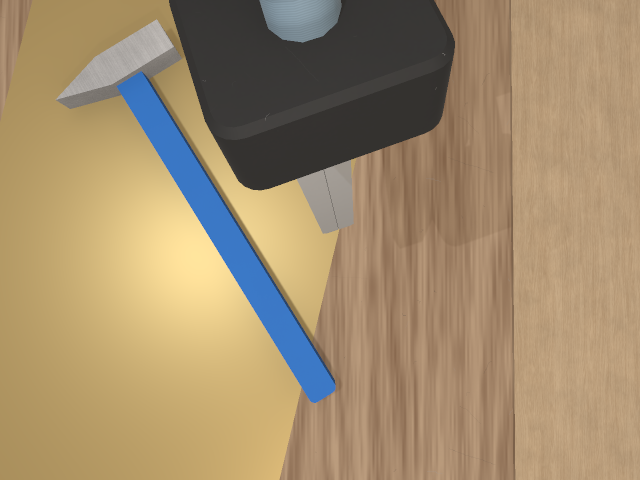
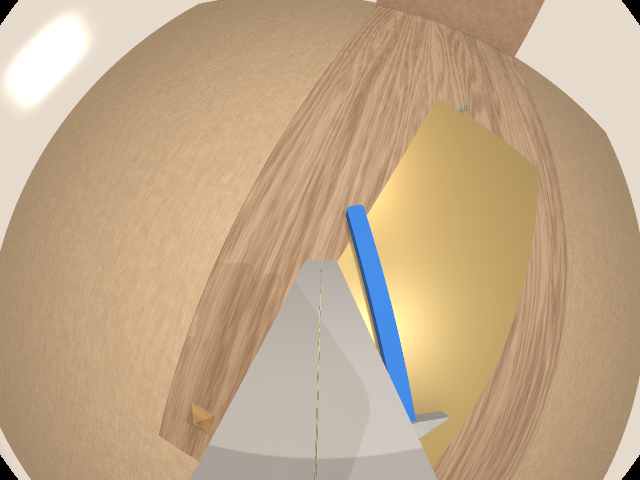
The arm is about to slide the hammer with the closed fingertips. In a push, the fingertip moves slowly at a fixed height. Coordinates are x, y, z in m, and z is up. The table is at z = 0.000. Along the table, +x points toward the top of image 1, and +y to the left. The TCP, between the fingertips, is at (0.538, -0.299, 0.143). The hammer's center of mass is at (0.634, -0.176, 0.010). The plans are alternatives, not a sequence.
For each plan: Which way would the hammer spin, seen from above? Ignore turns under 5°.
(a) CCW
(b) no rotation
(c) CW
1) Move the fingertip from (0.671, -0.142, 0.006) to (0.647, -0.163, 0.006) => b
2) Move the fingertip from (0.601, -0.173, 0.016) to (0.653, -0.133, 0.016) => c
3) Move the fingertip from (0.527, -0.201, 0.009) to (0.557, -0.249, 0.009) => a
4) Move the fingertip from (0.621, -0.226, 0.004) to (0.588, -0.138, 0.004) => c
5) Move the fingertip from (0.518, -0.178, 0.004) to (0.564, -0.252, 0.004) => a
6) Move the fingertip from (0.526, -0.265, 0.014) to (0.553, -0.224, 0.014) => c
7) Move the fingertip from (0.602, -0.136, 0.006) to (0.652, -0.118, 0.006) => c
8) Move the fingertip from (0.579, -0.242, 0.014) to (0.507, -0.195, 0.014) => c
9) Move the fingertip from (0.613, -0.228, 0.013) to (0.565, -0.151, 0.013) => c
